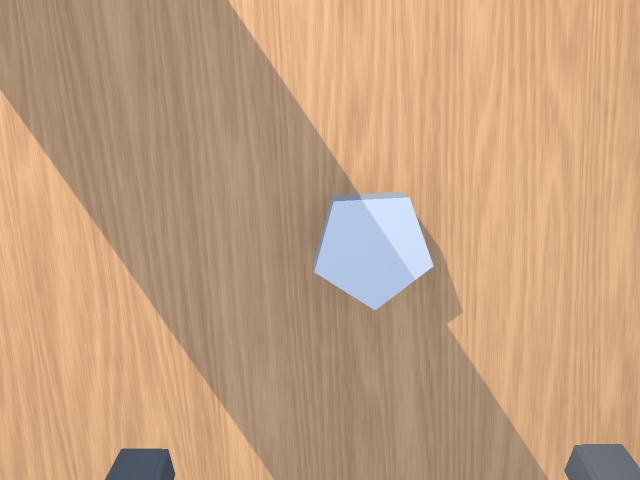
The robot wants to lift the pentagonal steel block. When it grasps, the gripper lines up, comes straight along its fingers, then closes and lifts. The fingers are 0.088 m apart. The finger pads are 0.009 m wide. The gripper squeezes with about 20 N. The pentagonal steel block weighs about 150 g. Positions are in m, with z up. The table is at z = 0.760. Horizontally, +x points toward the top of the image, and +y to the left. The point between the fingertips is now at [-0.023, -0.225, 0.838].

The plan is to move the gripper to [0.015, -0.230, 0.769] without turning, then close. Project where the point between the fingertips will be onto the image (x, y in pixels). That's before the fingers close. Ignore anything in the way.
[366, 234]

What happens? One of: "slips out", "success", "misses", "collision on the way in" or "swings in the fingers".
success
